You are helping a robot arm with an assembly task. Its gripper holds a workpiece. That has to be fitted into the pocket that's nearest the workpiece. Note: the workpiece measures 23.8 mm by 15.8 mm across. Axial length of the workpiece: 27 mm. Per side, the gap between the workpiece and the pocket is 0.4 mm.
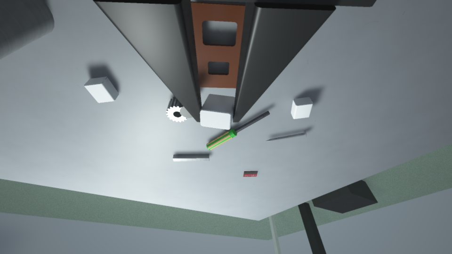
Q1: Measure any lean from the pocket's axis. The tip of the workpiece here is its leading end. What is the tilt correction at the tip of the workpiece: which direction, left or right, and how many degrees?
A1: Left, 11°

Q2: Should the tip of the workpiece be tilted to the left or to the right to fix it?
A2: The tip should be tilted to the left.

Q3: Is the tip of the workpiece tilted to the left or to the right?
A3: The tip is tilted to the right.

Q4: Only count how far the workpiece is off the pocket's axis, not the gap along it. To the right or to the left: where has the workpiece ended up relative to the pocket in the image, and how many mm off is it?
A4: To the right, 2 mm

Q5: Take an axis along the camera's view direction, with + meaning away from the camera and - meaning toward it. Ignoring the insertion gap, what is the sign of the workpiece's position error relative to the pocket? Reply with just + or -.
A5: -

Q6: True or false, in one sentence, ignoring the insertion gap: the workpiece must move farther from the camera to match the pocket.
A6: True, it must move farther from the camera.

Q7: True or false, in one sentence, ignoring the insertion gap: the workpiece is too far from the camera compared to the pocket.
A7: False, it is not too far from the camera.

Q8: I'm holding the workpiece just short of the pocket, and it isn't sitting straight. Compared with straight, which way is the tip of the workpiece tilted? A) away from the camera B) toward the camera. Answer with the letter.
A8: A
